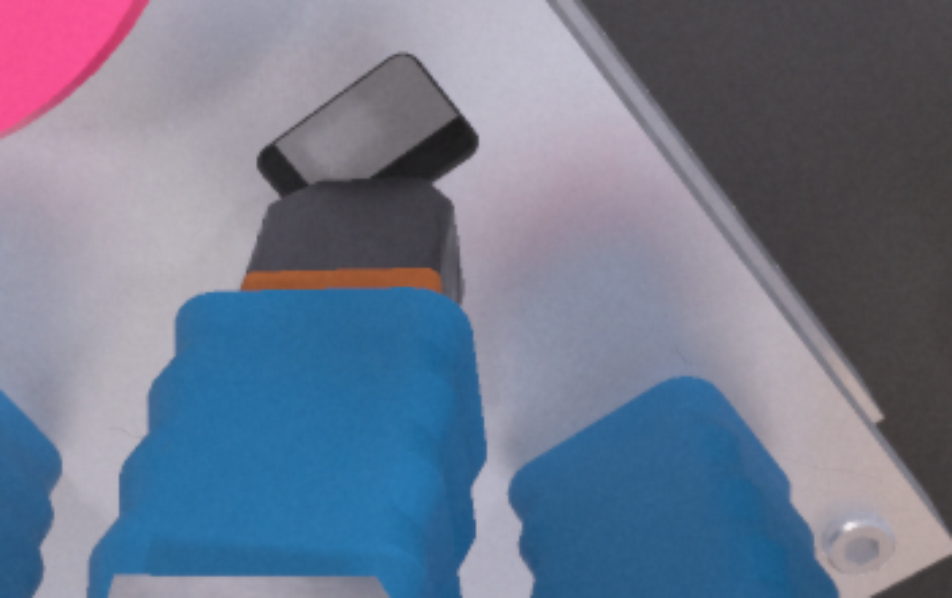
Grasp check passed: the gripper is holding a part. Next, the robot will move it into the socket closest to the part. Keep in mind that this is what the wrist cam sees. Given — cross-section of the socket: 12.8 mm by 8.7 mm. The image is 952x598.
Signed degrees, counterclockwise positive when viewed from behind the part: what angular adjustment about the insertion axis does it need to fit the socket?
+29
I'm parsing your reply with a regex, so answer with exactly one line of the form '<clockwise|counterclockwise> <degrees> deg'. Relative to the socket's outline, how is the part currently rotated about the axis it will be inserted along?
clockwise 29 deg
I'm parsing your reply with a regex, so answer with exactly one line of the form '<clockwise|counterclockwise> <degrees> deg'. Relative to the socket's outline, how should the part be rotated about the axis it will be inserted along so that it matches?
counterclockwise 29 deg
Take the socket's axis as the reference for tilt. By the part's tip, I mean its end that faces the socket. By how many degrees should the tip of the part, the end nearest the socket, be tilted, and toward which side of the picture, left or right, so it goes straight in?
12° to the left
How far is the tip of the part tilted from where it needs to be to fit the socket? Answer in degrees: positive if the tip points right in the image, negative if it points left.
+12°
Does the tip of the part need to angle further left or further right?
Further left
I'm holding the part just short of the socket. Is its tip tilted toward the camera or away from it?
Toward the camera.
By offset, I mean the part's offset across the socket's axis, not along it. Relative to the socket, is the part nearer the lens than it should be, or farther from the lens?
Farther
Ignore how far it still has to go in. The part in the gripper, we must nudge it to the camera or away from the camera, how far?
To the camera, 2.7 mm.
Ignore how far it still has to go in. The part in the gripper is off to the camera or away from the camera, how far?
Away from the camera, 2.7 mm.
